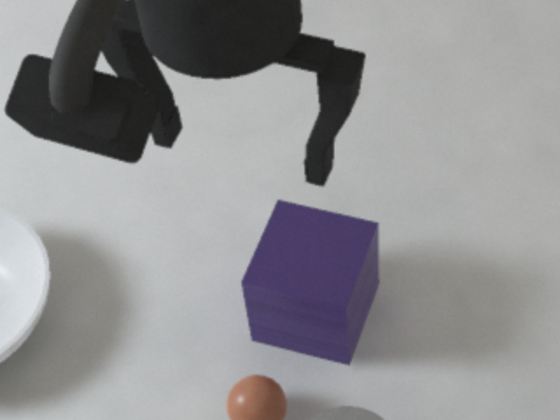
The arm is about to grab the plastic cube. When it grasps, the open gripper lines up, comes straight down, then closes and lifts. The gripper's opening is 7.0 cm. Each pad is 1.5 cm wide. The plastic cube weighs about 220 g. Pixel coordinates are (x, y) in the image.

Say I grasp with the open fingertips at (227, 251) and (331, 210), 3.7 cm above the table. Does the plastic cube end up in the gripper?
No.
